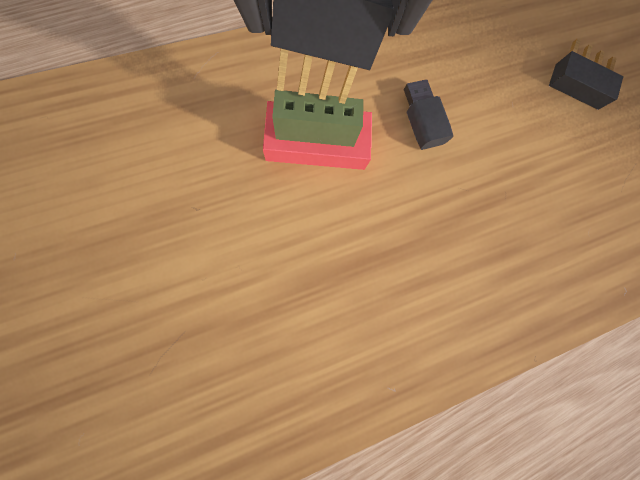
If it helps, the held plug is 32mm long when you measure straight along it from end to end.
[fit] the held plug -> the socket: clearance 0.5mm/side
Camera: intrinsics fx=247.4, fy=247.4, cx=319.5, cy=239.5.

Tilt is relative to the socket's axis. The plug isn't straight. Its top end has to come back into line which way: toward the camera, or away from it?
toward

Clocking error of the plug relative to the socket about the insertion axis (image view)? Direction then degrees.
CCW 4 deg

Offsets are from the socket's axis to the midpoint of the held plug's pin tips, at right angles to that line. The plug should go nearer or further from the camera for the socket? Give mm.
Nearer, 1.2 mm.

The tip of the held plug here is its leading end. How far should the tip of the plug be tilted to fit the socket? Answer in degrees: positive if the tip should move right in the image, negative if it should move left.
+8°

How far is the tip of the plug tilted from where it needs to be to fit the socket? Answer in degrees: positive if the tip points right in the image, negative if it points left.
-8°

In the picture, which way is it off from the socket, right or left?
left
